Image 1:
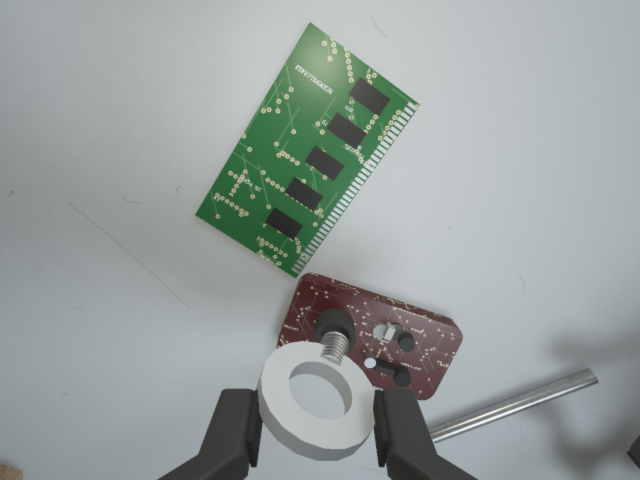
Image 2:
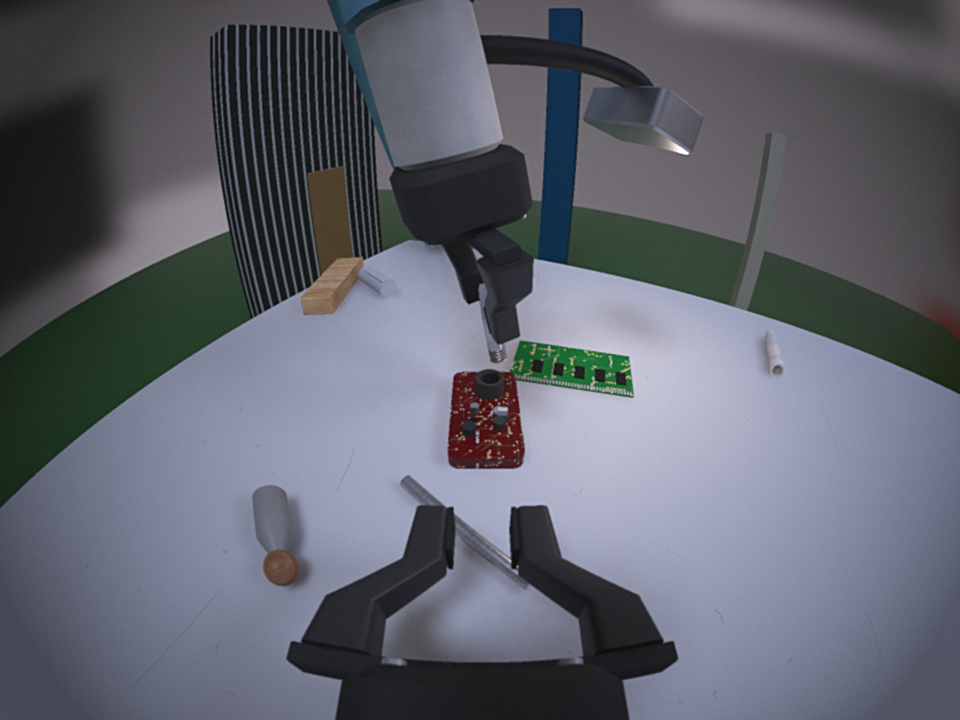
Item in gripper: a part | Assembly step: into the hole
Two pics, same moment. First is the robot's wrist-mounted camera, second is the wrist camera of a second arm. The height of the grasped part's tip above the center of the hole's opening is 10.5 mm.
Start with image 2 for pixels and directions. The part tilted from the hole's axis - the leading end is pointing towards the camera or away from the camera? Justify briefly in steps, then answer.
Leading end at (498, 359)
30 mm back along its center line: (489, 307)
If it were straight, that would be at (500, 310)
The difference has a component of 4.4 px away from the camera
At about 0.85 px/mm, that's 4.4 / 0.85 = 5.2 mm
Its rear end leans asin(5.2 / 30) = 10° that way, so its leading end points towards the camera
So: Towards
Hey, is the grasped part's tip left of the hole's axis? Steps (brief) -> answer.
Leading end at (498, 359), hole at (489, 377)
Gap along the axis ≈ 10.5 mm
Pushed straight in, it lands at (498, 375)
Its miss has a component of 8.5 px right
Scale that way ≈ 1.78 px/mm
Offset = 8.5 / 1.78 = 4.8 mm
So: No
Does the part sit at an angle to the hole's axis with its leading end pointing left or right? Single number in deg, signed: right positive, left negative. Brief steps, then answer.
Leading end at (498, 359)
30 mm back along its center line: (489, 307)
If it were straight, that would be at (500, 310)
The difference has a component of 11.8 px left
At about 1.94 px/mm, that's 11.8 / 1.94 = 6.1 mm
Its rear end leans asin(6.1 / 30) = 12° that way, so its leading end points right
So: 12
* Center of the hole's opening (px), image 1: (335, 339)
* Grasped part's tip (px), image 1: (335, 342)
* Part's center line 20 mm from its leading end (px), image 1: (321, 382)
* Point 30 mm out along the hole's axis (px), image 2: (490, 330)
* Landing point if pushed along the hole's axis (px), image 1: (334, 327)
